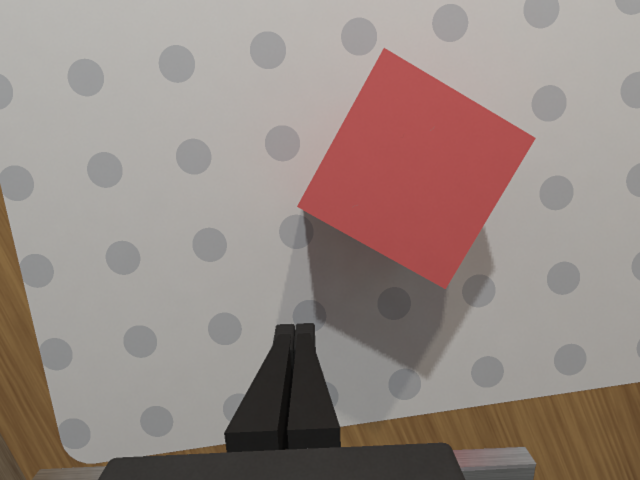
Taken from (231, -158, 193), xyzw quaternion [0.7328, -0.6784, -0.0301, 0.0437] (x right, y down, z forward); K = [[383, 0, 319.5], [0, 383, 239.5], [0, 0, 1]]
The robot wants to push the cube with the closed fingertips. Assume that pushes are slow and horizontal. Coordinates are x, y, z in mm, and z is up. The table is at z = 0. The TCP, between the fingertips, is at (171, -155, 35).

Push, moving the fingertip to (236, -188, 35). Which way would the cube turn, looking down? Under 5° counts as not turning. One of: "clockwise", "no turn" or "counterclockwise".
no turn

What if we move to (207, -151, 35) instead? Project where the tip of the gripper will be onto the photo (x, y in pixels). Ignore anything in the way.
(291, 257)

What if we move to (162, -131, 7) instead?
(248, 332)

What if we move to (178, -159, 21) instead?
(306, 315)

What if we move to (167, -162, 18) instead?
(311, 336)
